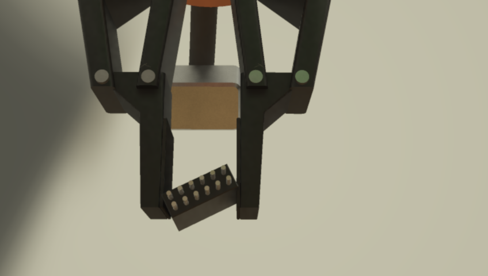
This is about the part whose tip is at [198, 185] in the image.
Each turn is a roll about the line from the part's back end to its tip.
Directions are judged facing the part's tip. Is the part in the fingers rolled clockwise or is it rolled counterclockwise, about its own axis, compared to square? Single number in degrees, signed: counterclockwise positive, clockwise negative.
26
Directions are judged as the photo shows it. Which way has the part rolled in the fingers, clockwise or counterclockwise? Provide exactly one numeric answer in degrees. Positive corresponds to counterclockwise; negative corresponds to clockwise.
26
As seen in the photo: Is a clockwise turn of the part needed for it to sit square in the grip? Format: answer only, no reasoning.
yes
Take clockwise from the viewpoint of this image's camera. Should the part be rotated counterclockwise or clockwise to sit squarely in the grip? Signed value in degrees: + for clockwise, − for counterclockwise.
26
